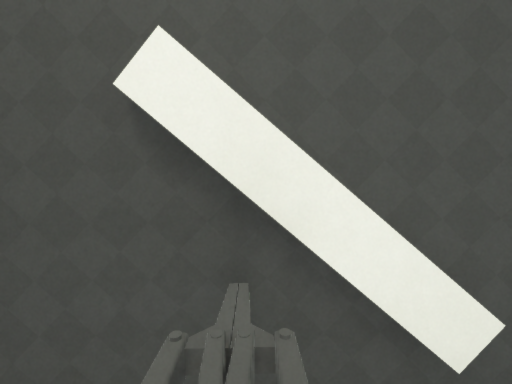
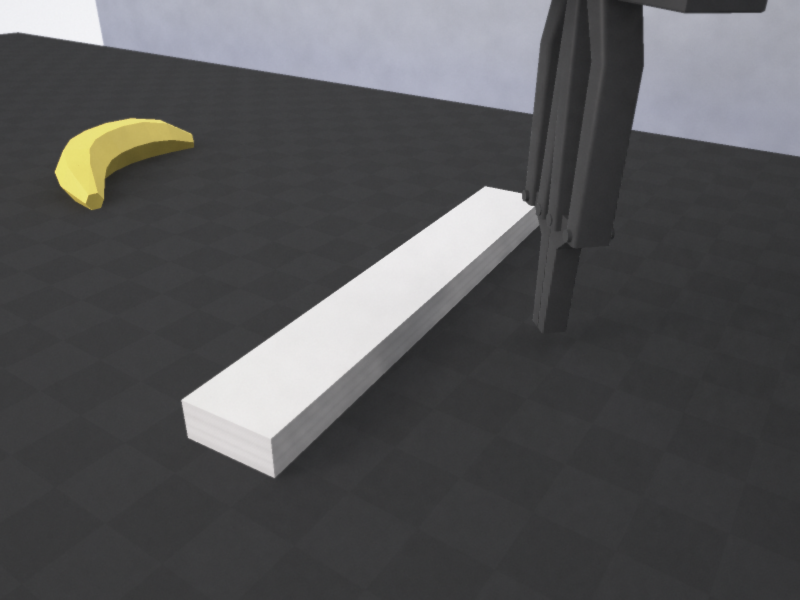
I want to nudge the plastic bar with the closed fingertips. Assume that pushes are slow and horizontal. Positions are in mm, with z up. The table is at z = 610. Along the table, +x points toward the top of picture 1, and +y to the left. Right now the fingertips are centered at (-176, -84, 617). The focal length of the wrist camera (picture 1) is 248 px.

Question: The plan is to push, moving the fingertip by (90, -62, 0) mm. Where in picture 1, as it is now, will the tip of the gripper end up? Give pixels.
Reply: (353, 129)

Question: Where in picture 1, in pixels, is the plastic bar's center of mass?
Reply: (314, 207)

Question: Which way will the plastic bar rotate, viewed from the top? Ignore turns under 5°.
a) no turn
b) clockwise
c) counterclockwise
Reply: b
